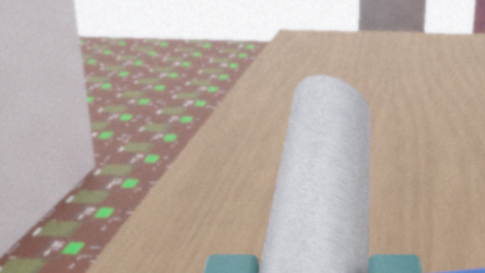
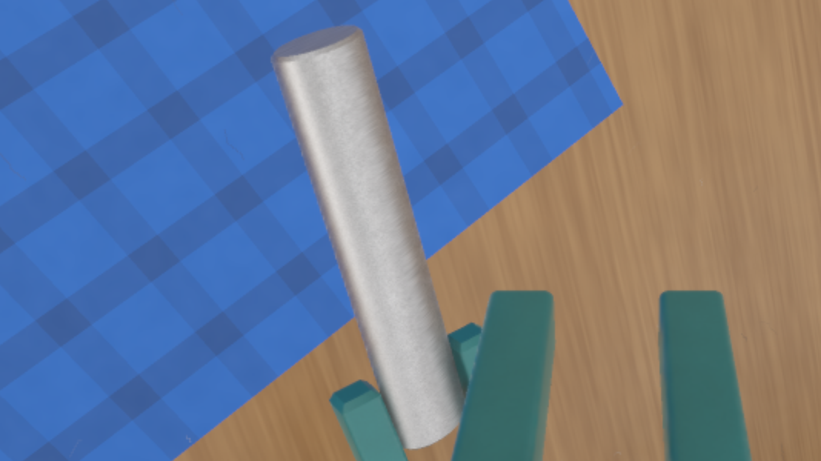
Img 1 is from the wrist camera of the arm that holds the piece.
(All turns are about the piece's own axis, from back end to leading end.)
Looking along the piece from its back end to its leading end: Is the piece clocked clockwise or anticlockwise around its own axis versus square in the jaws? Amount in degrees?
30° clockwise
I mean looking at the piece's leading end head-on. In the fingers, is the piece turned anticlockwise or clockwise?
anticlockwise
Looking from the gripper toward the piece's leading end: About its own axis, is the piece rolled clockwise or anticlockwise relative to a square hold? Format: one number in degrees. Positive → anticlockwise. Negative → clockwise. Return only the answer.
-30
